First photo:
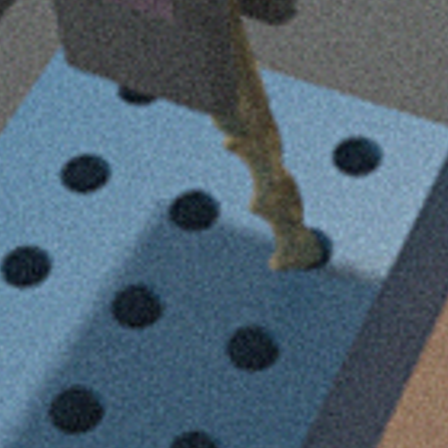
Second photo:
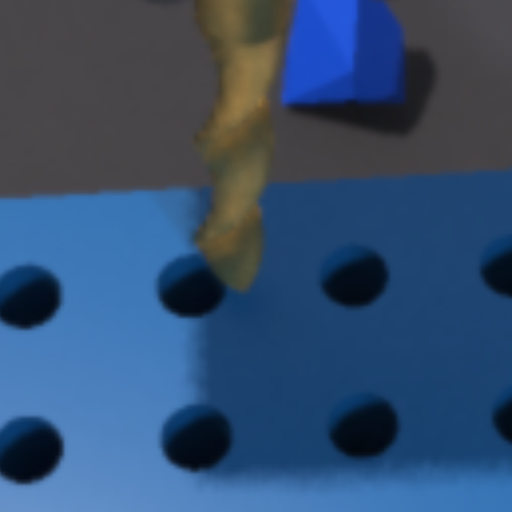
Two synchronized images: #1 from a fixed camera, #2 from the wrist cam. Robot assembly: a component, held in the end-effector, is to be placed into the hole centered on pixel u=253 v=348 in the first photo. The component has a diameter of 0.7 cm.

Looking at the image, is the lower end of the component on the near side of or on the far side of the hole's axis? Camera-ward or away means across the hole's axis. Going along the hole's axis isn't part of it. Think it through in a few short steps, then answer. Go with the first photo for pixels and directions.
The first photo: bottom at (295, 259), hole at (253, 348)
The second photo: bottom at (226, 264), hole at (353, 275)
Let g be the gap along the axis, d the offset away from the first photo's camera, and s the offset to the right in the first photo
s ≈ 6.7 mm
In the first photo it looks 10.8 mm out along the axis: 0.54 g + 0.84 d - 0.02 s = 10.8
In the second photo it looks 3.8 mm out along the axis: 0.46 g - 0.32 d + 0.83 s = 3.8
Solving: g = 3.6 mm, d = 10.7 mm
=> Far side
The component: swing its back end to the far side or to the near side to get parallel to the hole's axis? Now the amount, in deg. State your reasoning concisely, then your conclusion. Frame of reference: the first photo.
If it were straight, the component would be seen about 35° from end-on
It's seen about 25° from end-on
Its back end leans 35 - 25 = 10° to the near side, so its bottom points to the far side
=> 10° to the far side
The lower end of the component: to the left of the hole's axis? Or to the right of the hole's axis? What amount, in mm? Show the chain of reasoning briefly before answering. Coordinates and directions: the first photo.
Bottom at (295, 259), hole at (253, 348)
Gap along the axis ≈ 3.5 mm
Pushed straight in, it lands at (296, 274)
Its miss has a component of 51.0 px right
Scale that way ≈ 7.6 px/mm
Offset = 51.0 / 7.6 = 6.7 mm
=> 6.7 mm right
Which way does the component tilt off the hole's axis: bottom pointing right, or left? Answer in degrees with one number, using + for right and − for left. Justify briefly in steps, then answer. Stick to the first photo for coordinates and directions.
Bottom at (295, 259)
30 mm back along its center line: (258, 158)
If it were straight, that would be at (281, 116)
The difference has a component of 28.2 px left
At about 8.36 px/mm, that's 28.2 / 8.36 = 3.4 mm
Its back end leans asin(3.4 / 30) = 7° that way, so its bottom points right
=> 7
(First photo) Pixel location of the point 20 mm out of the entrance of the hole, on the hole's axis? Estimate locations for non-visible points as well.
(242, 259)
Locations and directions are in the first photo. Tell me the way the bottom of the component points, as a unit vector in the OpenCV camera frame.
[0.13, 0.47, 0.87]
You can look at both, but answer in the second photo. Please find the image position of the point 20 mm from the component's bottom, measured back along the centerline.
(232, 161)
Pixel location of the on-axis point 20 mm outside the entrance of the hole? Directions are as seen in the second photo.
(330, 177)
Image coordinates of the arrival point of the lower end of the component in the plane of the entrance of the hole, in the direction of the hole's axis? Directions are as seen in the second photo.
(232, 280)
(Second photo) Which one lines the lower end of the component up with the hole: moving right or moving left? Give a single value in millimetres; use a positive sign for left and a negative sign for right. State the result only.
-12.2
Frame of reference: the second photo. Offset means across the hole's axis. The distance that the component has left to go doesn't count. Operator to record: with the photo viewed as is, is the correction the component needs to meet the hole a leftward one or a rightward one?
Rightward
